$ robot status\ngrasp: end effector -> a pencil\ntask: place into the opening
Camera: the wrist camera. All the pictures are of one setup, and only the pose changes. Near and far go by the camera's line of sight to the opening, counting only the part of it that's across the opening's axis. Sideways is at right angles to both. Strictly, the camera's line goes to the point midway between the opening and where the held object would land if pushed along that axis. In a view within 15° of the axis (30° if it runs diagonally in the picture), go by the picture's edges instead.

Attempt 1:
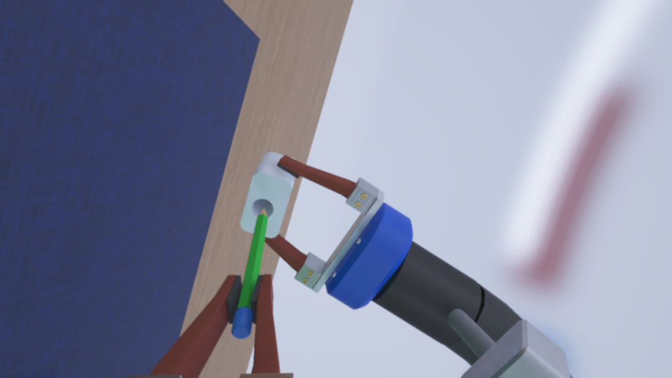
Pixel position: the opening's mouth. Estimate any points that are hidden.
(262, 208)

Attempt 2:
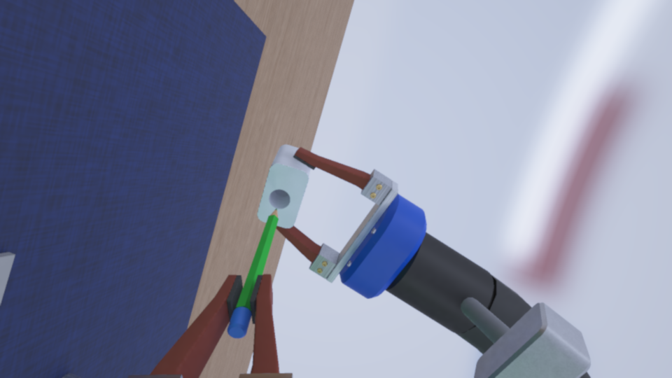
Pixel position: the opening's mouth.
(279, 199)

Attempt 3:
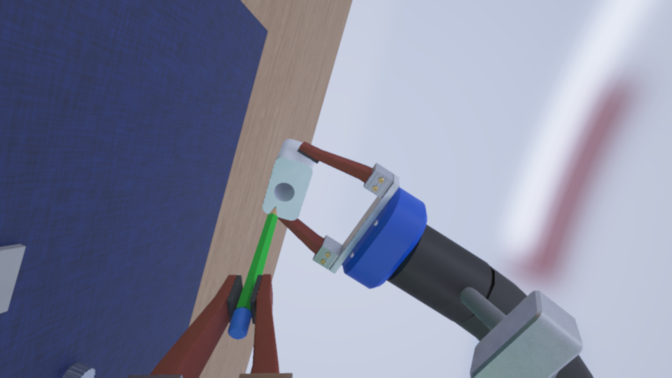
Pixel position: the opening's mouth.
(284, 192)

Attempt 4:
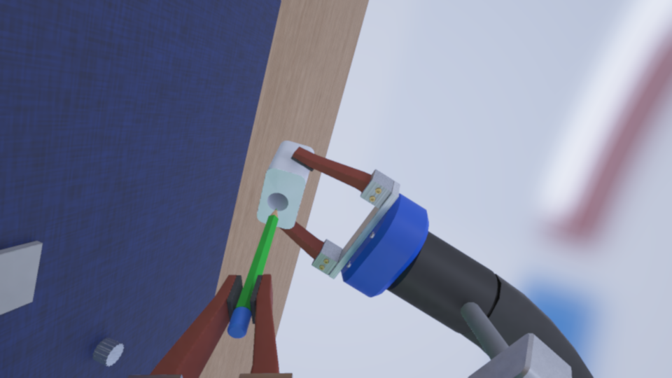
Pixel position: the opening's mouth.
(277, 202)

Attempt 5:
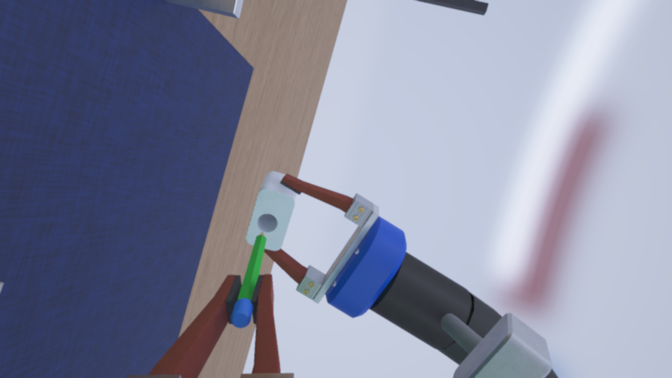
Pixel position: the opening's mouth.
(267, 223)

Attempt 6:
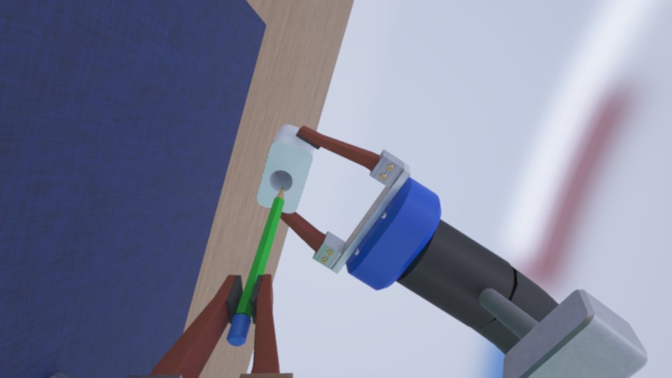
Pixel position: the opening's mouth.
(281, 181)

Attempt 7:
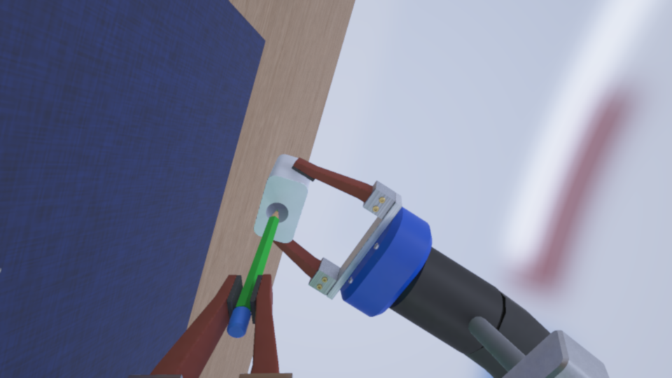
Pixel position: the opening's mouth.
(277, 212)

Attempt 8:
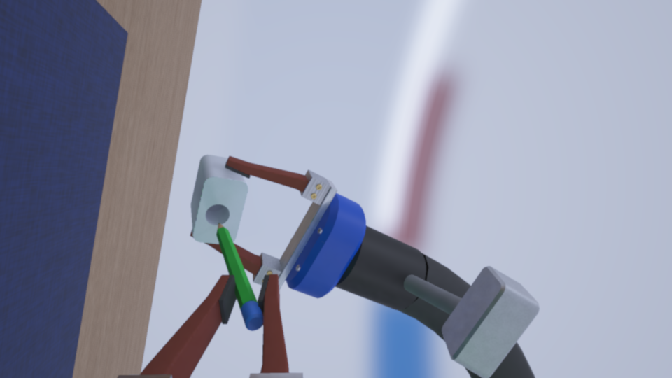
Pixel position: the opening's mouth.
(217, 214)
